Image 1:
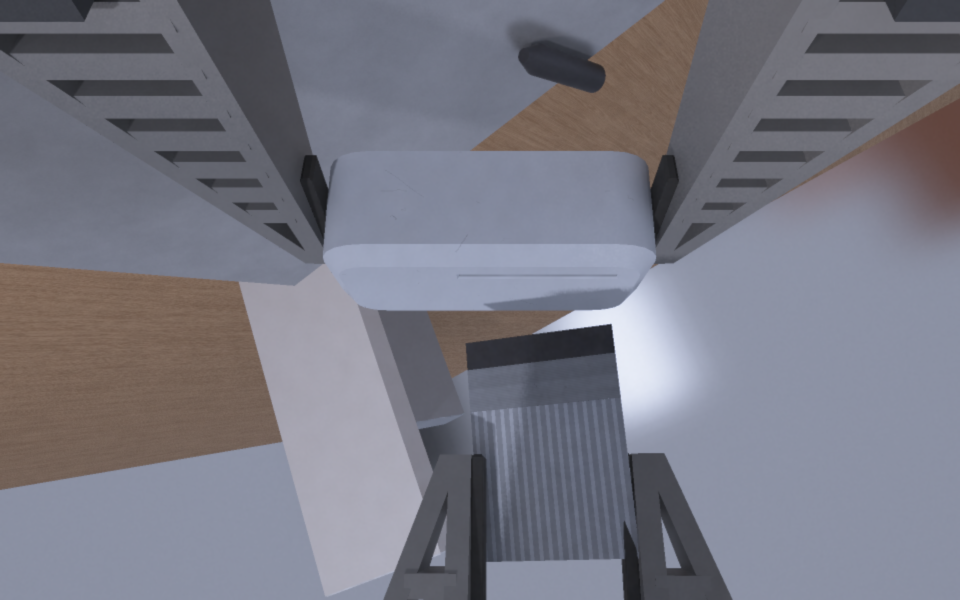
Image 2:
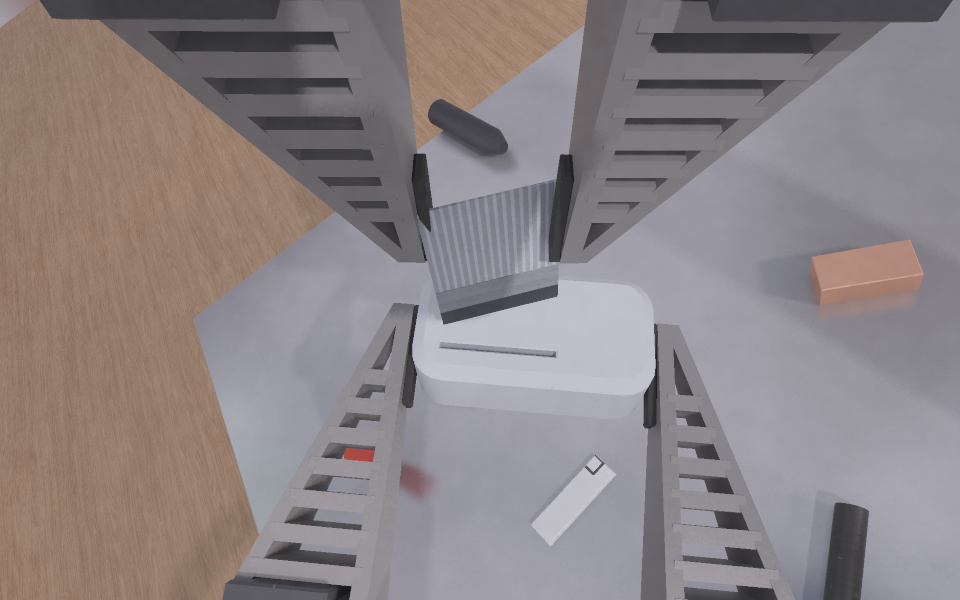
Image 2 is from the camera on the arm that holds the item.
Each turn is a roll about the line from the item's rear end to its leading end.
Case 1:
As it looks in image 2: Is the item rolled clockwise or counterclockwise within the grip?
Counterclockwise
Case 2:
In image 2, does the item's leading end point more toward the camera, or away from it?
Away
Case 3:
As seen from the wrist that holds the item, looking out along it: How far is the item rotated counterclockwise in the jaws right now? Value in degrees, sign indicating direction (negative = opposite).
14
